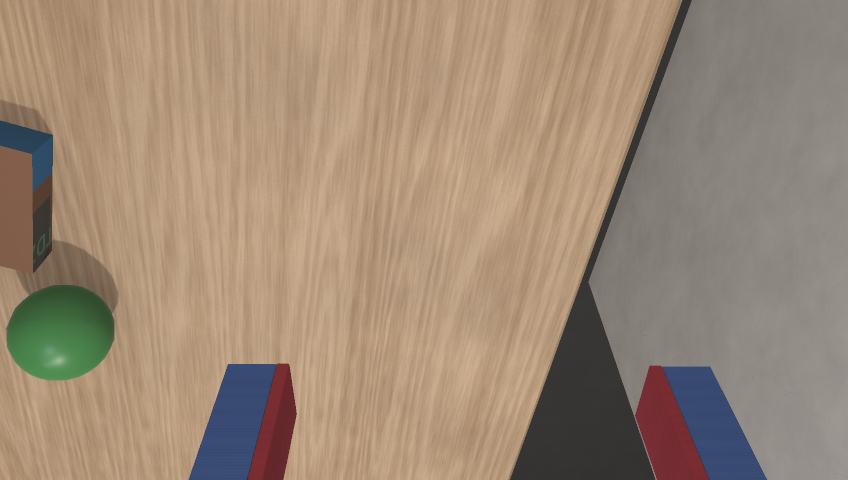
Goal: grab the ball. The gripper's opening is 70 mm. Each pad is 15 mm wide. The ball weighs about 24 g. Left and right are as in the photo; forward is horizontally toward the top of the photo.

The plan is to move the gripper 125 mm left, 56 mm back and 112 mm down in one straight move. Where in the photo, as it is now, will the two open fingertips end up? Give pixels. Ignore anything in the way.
(36, 272) and (215, 274)

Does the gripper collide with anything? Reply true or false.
false

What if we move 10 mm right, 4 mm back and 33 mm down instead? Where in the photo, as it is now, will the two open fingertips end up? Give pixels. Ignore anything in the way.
(356, 298) and (640, 299)

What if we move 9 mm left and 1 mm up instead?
(249, 391) and (597, 393)

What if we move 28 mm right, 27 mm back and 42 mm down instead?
(429, 340) and (680, 342)

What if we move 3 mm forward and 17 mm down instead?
(304, 317) and (622, 319)

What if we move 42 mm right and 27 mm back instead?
(495, 470) and (806, 471)
